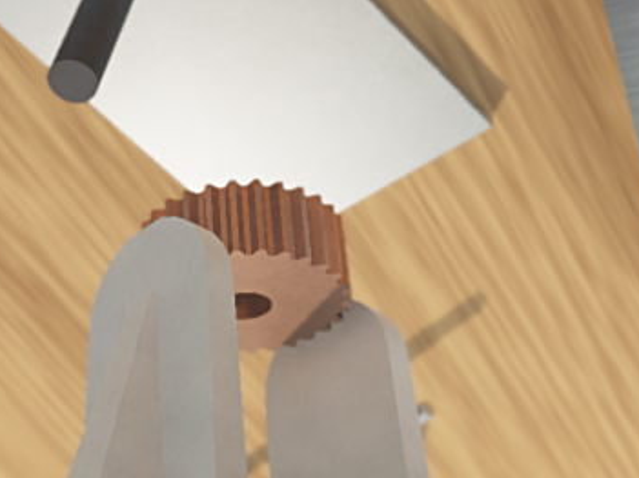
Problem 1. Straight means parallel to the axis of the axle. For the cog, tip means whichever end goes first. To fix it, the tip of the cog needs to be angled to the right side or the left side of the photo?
It needs to be angled to the right side.

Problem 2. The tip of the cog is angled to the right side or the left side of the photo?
It is angled to the left side.

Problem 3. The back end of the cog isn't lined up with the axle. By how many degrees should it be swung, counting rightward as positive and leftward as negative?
-16°

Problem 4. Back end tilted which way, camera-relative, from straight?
Away from the camera.

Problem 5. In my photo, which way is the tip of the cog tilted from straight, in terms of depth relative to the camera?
Toward the camera

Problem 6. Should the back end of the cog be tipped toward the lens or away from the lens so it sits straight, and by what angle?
Toward the lens, 10°

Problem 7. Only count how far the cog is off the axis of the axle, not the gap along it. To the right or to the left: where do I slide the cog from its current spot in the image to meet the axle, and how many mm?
To the left, 22.1 mm

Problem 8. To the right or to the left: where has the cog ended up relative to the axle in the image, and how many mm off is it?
To the right, 22.1 mm

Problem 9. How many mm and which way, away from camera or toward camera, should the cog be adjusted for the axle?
10.6 mm toward the camera.

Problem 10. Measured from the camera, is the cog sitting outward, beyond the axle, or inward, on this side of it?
Outward
